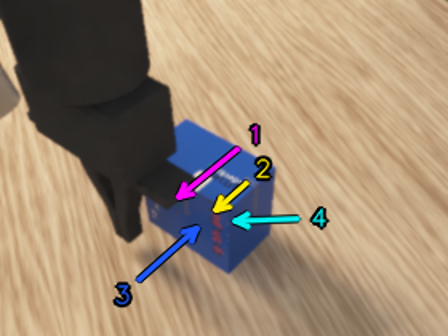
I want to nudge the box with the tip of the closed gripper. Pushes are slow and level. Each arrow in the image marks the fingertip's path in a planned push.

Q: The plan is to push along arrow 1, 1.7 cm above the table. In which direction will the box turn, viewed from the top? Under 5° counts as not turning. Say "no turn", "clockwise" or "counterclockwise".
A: counterclockwise
